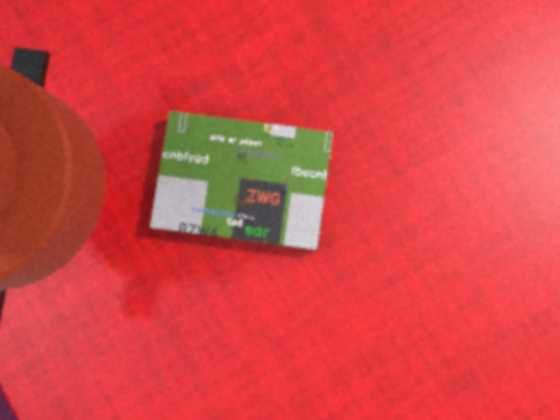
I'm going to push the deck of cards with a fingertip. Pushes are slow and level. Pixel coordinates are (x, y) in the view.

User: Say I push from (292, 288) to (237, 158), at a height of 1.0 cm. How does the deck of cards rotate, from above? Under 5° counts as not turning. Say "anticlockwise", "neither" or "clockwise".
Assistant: anticlockwise
